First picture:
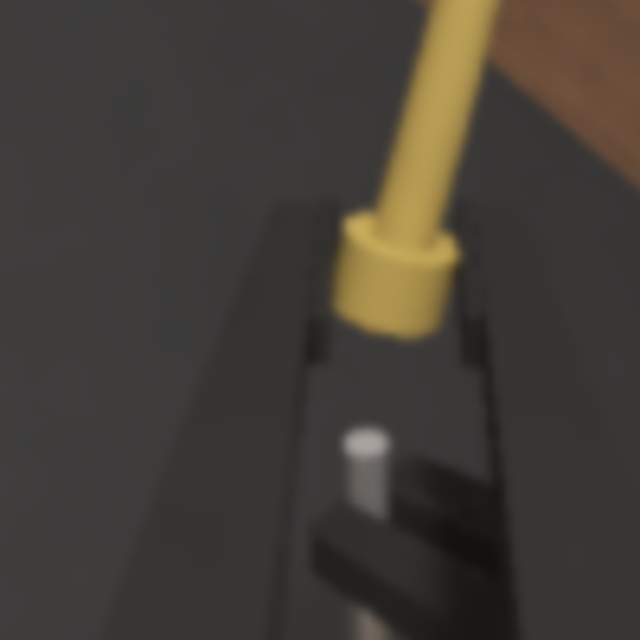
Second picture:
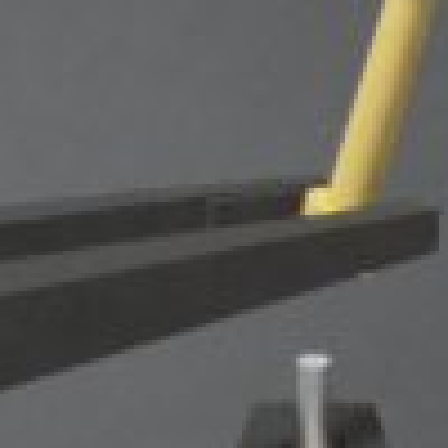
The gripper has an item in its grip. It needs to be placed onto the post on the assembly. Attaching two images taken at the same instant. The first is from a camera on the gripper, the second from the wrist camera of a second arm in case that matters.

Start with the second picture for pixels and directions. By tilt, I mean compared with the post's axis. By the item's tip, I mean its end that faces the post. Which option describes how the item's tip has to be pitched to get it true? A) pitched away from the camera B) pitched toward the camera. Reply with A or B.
B

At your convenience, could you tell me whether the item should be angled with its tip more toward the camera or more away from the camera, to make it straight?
Toward
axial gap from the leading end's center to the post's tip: 18.3 mm
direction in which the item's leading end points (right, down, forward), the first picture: [-0.24, 0.93, 0.28]
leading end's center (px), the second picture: (333, 259)
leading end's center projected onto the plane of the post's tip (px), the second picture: (333, 361)
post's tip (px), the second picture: (313, 361)
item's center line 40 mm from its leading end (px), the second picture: (402, 25)
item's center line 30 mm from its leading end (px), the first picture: (446, 76)
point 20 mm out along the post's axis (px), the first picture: (365, 308)

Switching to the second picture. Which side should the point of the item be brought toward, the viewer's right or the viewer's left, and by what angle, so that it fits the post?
The viewer's right, 14.7°
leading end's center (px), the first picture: (384, 310)
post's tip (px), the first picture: (366, 443)
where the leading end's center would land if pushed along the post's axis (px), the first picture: (384, 431)
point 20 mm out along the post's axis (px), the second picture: (313, 248)
